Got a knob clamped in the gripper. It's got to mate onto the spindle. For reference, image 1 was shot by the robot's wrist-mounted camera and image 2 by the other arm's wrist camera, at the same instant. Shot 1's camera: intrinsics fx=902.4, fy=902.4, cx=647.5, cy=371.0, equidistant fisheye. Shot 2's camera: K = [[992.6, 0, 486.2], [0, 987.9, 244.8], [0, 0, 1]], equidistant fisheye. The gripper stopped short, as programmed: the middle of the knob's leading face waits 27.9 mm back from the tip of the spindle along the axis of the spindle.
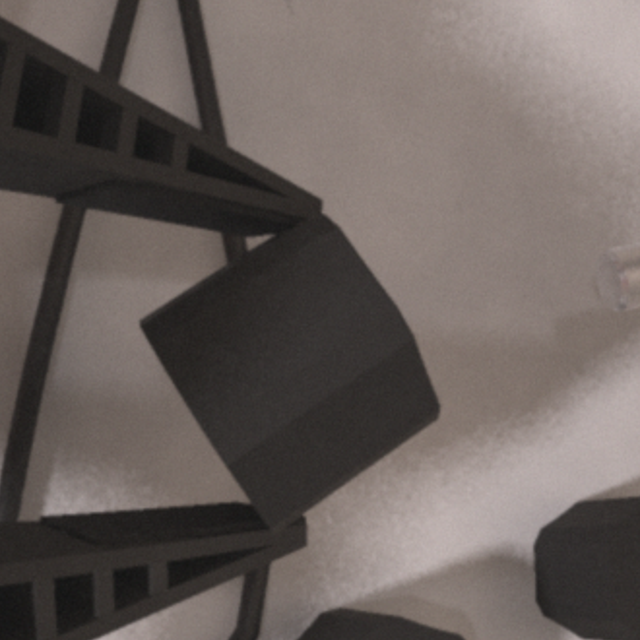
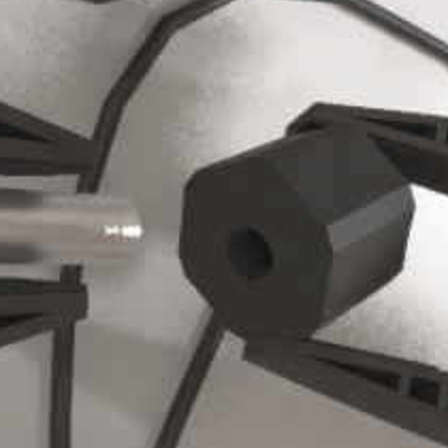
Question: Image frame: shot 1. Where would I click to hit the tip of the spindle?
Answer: [608, 281]
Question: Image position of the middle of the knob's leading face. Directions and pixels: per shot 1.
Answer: [369, 315]
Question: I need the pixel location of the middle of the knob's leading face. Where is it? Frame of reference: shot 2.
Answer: [249, 254]
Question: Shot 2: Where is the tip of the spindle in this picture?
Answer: [120, 230]
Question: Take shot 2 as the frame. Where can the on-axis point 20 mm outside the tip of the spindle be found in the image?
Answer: [234, 234]
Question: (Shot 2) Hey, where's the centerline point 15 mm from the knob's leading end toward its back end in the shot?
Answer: [311, 222]
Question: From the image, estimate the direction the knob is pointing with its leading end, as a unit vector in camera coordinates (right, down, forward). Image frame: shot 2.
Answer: [-0.42, 0.31, -0.85]
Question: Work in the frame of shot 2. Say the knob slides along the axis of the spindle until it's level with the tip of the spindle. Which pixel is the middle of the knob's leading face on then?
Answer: [97, 252]
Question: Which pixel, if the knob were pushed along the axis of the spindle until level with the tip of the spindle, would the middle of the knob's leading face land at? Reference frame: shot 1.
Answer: [590, 264]
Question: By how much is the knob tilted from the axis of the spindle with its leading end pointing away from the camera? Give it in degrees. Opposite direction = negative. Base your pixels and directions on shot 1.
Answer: 1
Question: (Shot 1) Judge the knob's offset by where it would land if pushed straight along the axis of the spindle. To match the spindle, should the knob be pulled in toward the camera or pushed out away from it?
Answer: Pulled in
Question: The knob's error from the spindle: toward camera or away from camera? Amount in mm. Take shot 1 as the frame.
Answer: Away from camera, 3.9 mm.
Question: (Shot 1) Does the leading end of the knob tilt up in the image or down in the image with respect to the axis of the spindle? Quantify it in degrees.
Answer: 19 deg up
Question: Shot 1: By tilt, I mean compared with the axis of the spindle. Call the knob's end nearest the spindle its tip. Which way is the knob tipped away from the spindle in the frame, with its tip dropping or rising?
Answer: rising
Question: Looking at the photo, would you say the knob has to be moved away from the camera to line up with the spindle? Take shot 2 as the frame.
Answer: No
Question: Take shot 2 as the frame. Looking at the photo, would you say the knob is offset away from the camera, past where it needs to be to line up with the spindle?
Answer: Yes
